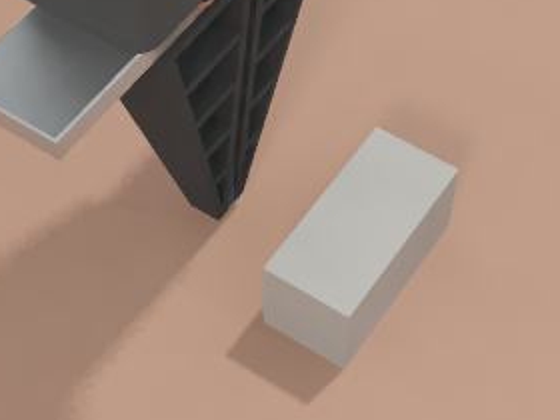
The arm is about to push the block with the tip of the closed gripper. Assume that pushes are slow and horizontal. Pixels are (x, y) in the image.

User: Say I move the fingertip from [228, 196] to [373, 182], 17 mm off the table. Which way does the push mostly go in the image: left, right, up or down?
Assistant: right

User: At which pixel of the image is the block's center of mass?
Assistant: [360, 246]

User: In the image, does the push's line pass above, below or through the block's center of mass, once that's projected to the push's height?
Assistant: Above it

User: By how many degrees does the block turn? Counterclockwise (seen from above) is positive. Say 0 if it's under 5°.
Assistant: -23
